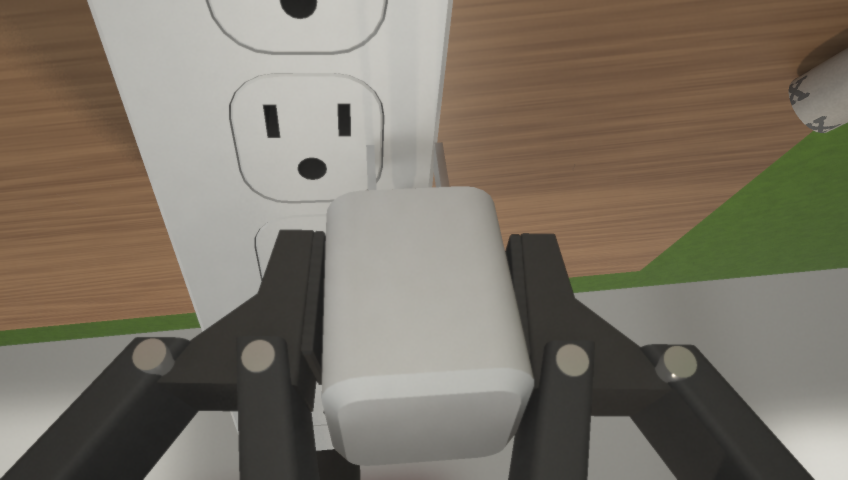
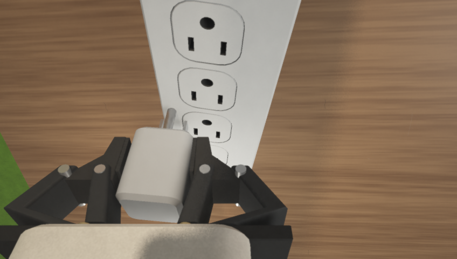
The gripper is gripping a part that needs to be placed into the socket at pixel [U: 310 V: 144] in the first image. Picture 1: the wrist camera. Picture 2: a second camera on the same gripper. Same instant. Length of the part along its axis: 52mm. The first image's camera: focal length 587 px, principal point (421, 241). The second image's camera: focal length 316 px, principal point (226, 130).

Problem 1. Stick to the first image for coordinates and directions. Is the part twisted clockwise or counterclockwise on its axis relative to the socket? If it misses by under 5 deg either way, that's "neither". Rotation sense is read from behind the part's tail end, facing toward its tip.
neither

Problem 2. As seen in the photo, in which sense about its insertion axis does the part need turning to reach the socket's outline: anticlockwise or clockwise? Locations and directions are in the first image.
clockwise

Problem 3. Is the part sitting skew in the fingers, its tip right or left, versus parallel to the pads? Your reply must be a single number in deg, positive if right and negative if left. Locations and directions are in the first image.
-5

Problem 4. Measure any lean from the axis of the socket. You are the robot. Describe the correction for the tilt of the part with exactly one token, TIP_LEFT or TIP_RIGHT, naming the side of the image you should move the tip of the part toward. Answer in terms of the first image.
TIP_LEFT

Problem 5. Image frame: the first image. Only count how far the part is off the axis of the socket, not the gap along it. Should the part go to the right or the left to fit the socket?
It should go to the left.

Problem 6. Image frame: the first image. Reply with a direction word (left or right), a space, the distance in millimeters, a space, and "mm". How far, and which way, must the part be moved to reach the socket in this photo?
left 17 mm

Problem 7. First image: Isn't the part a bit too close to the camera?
No

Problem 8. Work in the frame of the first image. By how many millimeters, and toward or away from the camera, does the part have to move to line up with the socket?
9 mm toward the camera.

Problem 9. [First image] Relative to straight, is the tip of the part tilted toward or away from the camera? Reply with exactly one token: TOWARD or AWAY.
TOWARD

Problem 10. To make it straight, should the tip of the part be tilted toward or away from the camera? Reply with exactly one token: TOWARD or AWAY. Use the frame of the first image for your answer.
AWAY
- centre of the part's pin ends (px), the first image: (404, 174)
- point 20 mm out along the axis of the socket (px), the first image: (310, 220)
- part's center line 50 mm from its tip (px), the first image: (427, 417)
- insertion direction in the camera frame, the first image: [-0.13, -0.73, 0.67]
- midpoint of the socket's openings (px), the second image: (206, 128)
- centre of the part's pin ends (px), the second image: (173, 117)
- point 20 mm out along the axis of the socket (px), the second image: (200, 160)
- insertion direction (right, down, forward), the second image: [0.13, -0.84, 0.53]
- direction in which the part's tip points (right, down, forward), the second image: [0.09, -0.82, 0.57]
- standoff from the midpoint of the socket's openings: 1 mm
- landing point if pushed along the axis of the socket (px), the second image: (173, 116)
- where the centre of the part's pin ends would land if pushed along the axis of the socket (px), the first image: (404, 172)
